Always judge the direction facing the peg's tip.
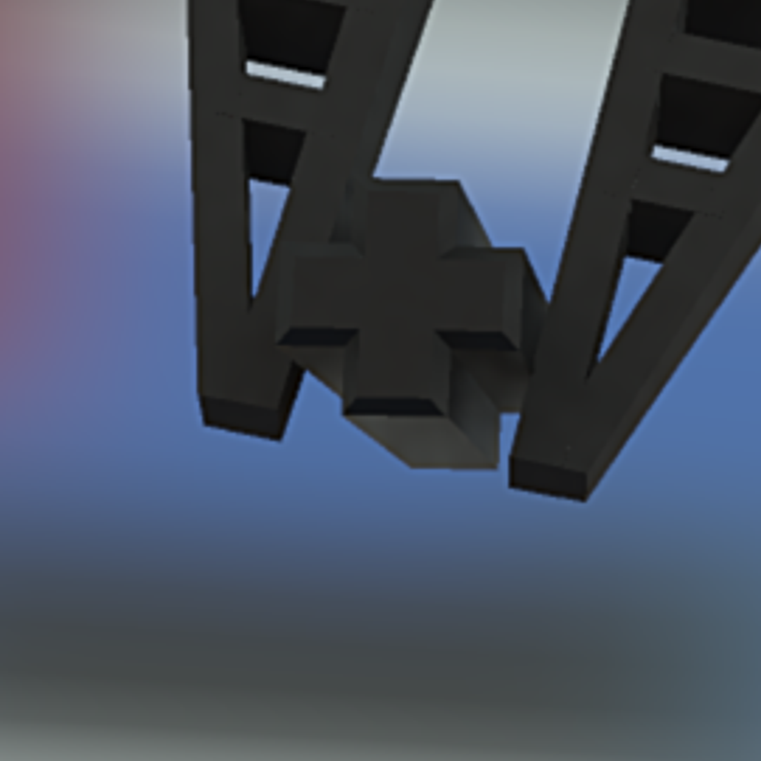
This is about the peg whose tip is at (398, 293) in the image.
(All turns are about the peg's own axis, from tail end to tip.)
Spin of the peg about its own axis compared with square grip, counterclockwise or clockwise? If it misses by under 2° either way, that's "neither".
Counterclockwise
